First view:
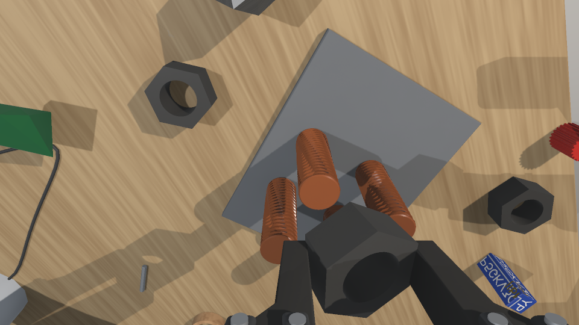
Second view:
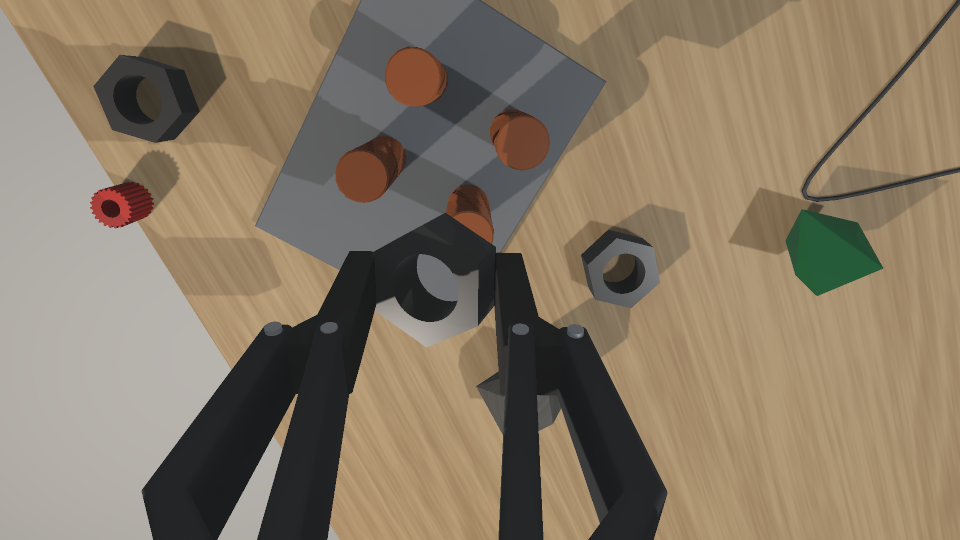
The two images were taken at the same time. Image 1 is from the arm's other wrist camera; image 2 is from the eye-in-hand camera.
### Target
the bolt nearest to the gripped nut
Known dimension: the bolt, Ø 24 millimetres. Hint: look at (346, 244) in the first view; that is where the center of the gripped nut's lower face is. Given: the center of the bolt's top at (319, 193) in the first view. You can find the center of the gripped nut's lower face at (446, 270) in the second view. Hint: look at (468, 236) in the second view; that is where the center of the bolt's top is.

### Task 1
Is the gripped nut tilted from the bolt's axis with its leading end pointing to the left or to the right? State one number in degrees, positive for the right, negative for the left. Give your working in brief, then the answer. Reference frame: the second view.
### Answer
Leading end at (446, 270)
20 mm back along its center line: (425, 288)
If it were straight, that would be at (444, 289)
The difference has a component of 19.4 px to the left
At about 2.94 px/mm, that's 19.4 / 2.94 = 6.6 mm
Its rear end leans asin(6.6 / 20) = 19° that way, so its leading end points to the right
=> +19
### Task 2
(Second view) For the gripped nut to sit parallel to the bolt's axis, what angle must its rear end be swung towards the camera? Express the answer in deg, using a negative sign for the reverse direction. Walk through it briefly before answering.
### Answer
Leading end at (446, 270)
20 mm back along its center line: (425, 288)
If it were straight, that would be at (444, 289)
The difference has a component of 1.6 px further from the camera
At about 2.75 px/mm, that's 1.6 / 2.75 = 0.6 mm
Its rear end leans asin(0.6 / 20) = 2° that way, so its leading end points nearer to the camera
=> +2
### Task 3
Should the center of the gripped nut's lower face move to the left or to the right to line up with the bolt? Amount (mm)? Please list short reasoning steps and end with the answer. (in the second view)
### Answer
Leading end at (446, 270), bolt at (468, 236)
Gap along the axis ≈ 44.1 mm
Pushed straight on, it lands at (450, 239)
Its miss has a component of 17.3 px to the left
Scale that way ≈ 2.22 px/mm
Offset = 17.3 / 2.22 = 7.8 mm
=> 7.8 mm right
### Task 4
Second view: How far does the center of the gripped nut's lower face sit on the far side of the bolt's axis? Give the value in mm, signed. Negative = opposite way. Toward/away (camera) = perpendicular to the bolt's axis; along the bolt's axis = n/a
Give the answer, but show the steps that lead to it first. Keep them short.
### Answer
The second view: leading end at (446, 270), bolt at (468, 236)
The first view: leading end at (346, 244), bolt at (319, 193)
Let g be the gap along the axis, d the offset away from the second view's camera, and s the offset to the right in the second view
s ≈ -7.8 mm
In the second view it looks 12.9 mm out along the axis: 0.26 g + 0.96 d + 0.06 s = 12.9
In the first view it looks 23.4 mm out along the axis: 0.54 g - 0.82 d - 0.19 s = 23.4
Solving: g = 43.7 mm, d = 2.1 mm
=> +2.1
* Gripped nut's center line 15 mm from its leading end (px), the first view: (364, 268)
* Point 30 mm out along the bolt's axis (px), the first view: (324, 227)
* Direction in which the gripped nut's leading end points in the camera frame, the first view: [-0.33, -0.42, 0.85]
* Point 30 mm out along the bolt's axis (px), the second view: (468, 255)
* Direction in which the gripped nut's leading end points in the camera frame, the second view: [0.31, -0.30, 0.90]
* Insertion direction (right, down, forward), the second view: [-0.02, -0.31, 0.95]
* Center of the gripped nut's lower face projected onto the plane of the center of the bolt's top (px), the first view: (333, 190)
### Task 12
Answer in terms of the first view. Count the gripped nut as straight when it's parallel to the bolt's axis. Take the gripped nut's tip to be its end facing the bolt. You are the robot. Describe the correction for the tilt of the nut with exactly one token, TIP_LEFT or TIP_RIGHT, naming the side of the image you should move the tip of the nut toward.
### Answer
TIP_RIGHT
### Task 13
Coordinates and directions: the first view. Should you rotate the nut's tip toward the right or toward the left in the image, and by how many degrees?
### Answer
Toward the right, 19°
